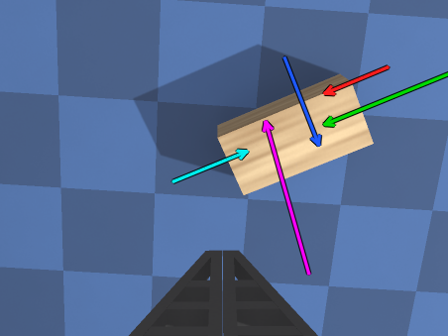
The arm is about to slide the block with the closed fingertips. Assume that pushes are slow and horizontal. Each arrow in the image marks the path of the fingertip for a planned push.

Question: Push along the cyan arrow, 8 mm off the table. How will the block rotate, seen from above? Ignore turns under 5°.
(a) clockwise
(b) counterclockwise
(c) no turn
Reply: c
